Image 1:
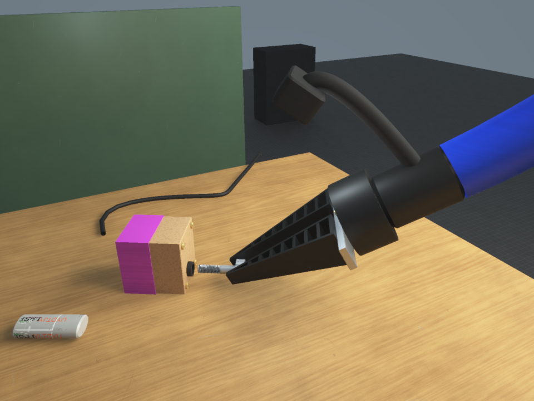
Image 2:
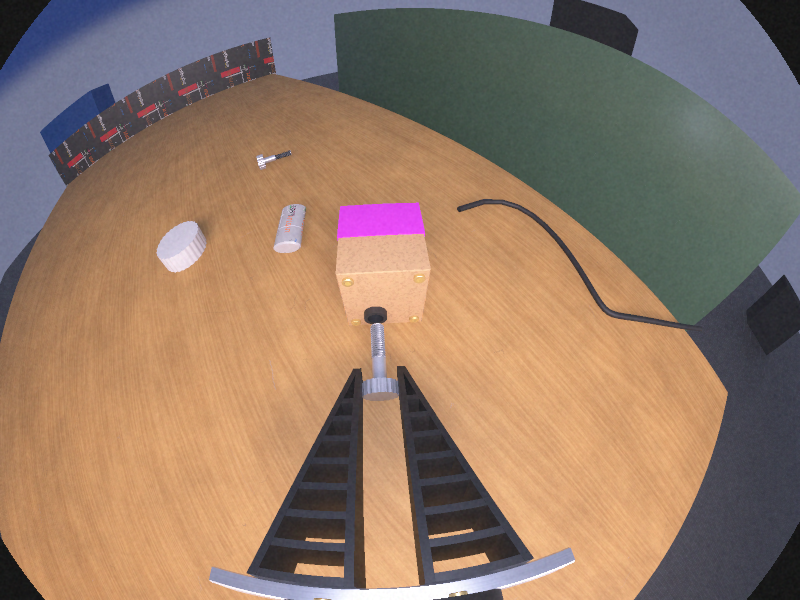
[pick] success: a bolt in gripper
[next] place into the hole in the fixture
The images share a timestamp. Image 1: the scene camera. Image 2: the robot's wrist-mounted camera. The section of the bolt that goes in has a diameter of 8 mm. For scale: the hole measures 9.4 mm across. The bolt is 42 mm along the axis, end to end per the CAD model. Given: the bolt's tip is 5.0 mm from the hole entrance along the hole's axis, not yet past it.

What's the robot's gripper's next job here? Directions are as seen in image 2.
Shift the bolt 0.7 mm to the left. Then guide it straight in.
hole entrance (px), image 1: (192, 268)
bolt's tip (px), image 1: (198, 268)
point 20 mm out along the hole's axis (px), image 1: (214, 269)
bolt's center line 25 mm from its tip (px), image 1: (226, 269)
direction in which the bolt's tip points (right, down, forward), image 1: [-1.00, -0.02, 0.06]
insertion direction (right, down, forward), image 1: [-1.00, -0.02, 0.06]
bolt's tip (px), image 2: (377, 326)
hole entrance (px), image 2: (375, 318)
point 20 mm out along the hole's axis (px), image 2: (377, 349)
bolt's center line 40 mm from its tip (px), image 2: (380, 393)
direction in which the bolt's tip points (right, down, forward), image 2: [-0.07, -0.83, 0.55]
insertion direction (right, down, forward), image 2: [-0.07, -0.84, 0.55]
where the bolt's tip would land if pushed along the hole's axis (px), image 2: (376, 318)
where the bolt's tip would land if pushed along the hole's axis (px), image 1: (193, 268)

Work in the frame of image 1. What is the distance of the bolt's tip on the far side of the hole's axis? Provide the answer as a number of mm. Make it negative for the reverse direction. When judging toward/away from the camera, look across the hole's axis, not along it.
0.5

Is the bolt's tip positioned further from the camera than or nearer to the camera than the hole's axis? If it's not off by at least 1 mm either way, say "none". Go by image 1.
none
